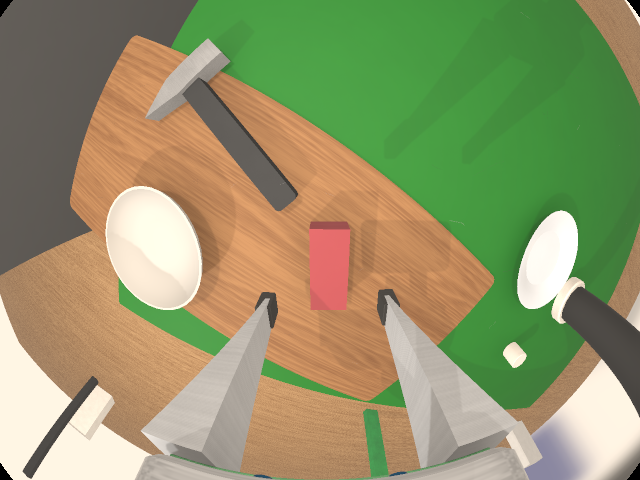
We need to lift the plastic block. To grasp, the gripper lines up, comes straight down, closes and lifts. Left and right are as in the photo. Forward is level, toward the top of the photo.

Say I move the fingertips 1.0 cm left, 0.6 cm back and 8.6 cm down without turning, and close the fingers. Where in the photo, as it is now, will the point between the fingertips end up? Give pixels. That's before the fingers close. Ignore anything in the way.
[315, 261]

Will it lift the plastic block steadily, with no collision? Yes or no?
Yes
